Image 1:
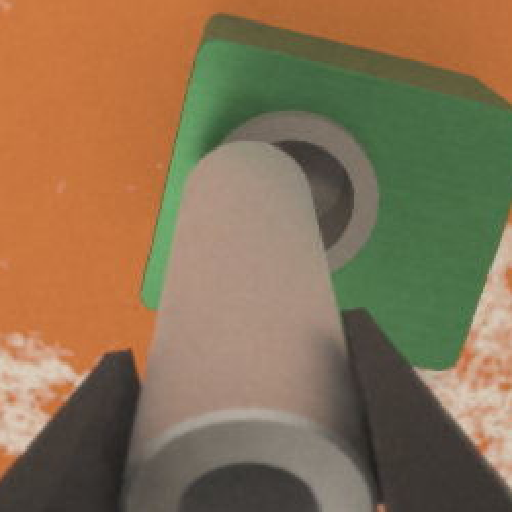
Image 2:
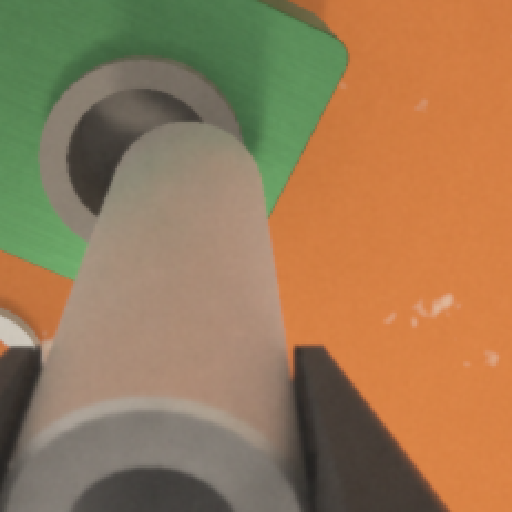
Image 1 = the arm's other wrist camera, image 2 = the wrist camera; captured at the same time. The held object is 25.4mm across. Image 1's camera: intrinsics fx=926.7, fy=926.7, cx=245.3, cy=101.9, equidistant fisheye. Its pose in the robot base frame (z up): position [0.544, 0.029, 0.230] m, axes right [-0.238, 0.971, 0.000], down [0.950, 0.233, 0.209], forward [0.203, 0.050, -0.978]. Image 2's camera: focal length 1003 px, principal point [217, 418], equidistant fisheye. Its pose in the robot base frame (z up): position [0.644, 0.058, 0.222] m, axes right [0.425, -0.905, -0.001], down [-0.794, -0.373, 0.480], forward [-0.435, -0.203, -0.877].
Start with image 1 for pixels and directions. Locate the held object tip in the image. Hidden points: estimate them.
[247, 203]

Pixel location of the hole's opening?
[291, 202]

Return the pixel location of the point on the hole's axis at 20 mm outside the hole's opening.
[296, 236]

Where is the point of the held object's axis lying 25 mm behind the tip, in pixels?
[247, 249]

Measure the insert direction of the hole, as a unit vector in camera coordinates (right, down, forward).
[0.00, -0.21, 0.98]

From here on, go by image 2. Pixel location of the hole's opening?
[140, 161]

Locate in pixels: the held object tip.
[187, 194]

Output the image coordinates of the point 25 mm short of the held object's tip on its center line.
[182, 241]

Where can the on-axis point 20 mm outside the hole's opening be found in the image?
[131, 192]

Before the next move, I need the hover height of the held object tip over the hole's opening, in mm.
7.6

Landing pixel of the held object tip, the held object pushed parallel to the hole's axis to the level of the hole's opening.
[188, 182]

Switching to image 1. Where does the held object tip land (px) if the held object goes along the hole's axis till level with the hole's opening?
[247, 191]

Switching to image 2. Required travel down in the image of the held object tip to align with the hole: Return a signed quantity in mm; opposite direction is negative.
-4.0

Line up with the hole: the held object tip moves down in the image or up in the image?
up

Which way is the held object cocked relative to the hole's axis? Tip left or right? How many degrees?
0 degrees

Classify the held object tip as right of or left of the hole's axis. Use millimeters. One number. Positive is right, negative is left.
8.3

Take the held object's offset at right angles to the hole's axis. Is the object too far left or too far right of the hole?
right
